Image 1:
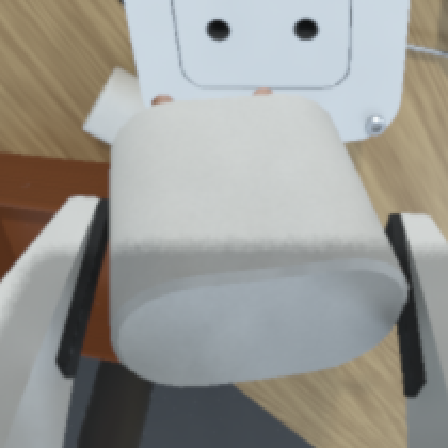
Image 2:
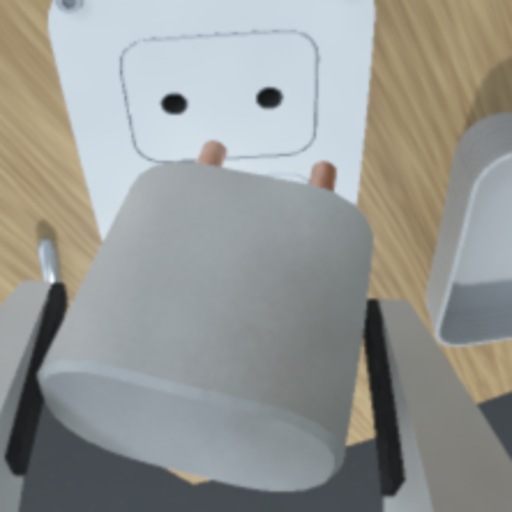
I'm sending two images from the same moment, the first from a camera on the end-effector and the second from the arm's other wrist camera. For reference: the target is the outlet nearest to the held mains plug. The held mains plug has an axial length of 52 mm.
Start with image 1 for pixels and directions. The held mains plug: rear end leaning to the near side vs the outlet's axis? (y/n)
Yes

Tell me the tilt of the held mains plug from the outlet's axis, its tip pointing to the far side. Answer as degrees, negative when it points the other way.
+4

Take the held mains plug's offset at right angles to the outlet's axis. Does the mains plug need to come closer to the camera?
Yes.

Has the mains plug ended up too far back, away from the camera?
Yes

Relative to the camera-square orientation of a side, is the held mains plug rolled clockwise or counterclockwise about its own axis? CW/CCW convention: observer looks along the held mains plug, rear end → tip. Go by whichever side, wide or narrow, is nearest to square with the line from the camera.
Clockwise

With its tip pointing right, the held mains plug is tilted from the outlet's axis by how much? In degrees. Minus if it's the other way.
-15

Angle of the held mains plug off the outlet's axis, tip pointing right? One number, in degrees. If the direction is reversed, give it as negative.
-15

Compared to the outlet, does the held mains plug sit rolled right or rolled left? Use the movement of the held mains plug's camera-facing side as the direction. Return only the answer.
Right

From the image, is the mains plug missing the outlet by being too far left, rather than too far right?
Yes

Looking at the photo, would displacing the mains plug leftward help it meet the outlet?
No

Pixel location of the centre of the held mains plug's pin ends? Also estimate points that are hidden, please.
(212, 99)

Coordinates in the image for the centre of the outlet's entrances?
(261, 29)

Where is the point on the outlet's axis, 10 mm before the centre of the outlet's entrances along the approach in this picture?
(258, 53)

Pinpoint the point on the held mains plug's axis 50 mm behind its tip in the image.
(261, 321)

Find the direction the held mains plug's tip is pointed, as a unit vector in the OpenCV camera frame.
[-0.15, -0.56, 0.82]

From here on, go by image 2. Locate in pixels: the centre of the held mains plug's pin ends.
(269, 158)

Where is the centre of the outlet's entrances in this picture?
(221, 101)

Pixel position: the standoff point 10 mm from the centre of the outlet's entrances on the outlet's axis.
(223, 131)

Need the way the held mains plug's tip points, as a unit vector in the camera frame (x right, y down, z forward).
[0.27, -0.65, 0.71]

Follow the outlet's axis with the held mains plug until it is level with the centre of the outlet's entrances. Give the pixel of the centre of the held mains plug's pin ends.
(260, 87)

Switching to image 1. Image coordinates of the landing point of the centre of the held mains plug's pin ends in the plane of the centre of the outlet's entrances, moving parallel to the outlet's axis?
(227, 41)
